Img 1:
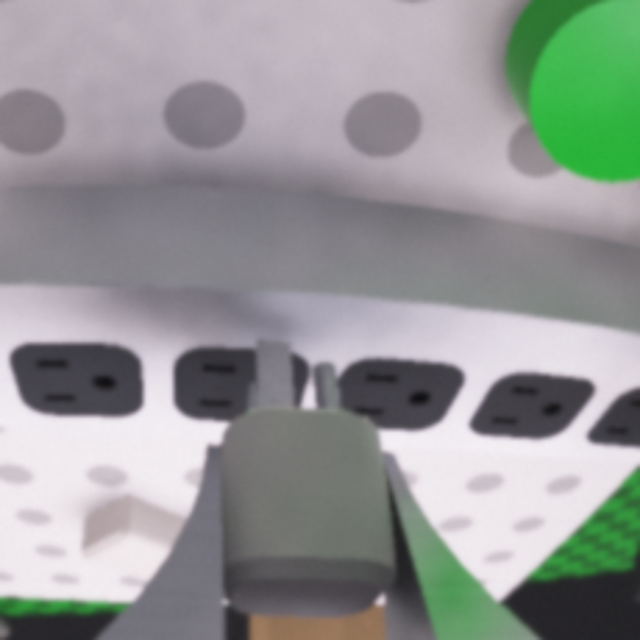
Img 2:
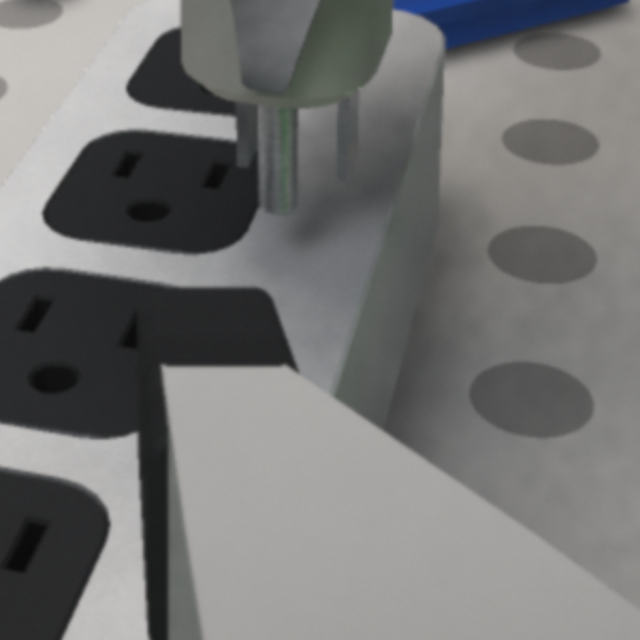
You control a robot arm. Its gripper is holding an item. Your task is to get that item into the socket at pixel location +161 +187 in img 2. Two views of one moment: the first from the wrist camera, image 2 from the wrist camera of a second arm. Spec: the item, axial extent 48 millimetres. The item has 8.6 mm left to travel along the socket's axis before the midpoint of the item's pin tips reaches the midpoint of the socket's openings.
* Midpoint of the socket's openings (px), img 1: (239, 388)
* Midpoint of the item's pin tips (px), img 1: (294, 365)
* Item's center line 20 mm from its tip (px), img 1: (299, 451)
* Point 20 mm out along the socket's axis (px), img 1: (240, 464)
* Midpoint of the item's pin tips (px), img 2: (288, 183)
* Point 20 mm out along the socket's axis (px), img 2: (155, 54)
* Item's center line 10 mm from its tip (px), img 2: (288, 111)
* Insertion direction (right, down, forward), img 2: [0.06, 0.91, 0.42]
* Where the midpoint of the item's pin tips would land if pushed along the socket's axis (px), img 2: (288, 241)
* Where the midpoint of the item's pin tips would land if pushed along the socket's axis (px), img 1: (292, 332)

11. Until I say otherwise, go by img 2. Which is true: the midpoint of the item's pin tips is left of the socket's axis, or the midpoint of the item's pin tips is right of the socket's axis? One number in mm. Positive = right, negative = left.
16.4

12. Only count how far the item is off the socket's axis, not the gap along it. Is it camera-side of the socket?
Yes.

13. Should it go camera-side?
No.
